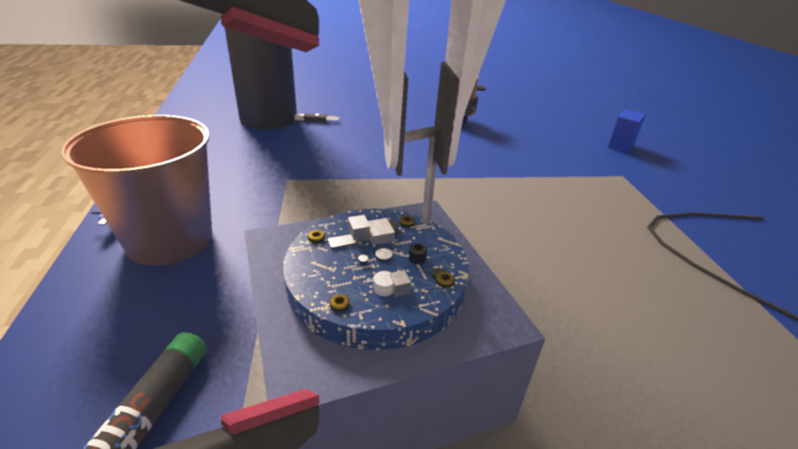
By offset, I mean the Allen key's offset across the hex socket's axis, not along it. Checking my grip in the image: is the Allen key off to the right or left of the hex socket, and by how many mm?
Right, 1.9 mm
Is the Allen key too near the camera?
No
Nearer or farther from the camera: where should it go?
nearer
